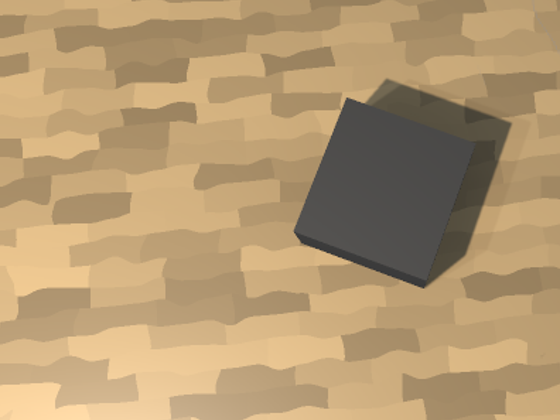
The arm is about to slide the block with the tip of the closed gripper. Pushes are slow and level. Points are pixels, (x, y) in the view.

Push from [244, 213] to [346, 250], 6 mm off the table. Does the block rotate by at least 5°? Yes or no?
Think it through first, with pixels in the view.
In the view, it goes mostly right.
The center of mass is at [386, 194]. Projected to the push's height, it's at [386, 199].
The push's line passes below the center of mass.
Pushing right, below the center of mass, turns it counterclockwise.
Answer: Yes
